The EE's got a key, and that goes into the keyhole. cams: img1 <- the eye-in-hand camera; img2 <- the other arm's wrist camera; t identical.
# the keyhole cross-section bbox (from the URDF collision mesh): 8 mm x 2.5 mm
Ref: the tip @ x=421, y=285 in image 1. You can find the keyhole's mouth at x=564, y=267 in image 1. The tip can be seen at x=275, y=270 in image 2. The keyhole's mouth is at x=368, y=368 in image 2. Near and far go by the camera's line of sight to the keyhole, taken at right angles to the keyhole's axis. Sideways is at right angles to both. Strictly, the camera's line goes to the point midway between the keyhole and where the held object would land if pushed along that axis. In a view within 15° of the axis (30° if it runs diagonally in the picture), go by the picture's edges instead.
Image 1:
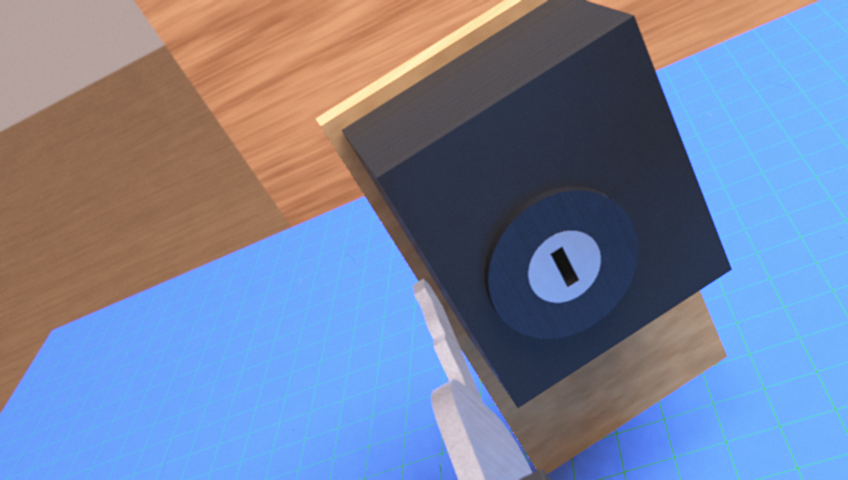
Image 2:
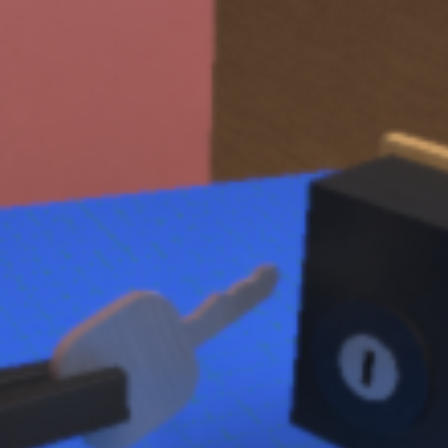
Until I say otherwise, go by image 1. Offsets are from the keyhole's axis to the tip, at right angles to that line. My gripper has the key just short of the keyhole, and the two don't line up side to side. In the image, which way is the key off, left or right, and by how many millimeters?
Left, 20.1 mm
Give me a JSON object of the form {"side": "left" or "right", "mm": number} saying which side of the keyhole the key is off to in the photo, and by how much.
{"side": "left", "mm": 20.1}
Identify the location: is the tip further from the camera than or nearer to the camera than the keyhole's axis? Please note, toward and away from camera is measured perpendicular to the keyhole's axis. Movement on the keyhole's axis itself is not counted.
Nearer
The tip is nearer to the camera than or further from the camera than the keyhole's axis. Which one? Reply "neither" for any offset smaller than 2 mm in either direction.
Nearer
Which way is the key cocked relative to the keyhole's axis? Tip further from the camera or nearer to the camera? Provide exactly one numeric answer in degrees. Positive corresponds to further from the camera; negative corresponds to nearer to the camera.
-18.1
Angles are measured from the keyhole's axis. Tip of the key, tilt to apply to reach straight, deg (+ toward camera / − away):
-18.1°
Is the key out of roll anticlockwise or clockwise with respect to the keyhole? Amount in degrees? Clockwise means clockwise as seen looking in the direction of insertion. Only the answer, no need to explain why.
Anticlockwise, 6.5°
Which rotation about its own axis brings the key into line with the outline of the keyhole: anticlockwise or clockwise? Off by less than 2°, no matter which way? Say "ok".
Clockwise
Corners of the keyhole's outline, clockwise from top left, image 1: x=549, y=253, x=562, y=246, x=579, y=280, x=567, y=287
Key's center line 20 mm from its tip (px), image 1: x=461, y=384
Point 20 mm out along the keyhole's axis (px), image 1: x=621, y=321
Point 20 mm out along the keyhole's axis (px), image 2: x=303, y=404
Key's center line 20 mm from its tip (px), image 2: x=198, y=323
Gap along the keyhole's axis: 2.5 mm
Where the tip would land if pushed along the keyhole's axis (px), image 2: x=283, y=266
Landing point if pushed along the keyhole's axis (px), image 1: x=416, y=278
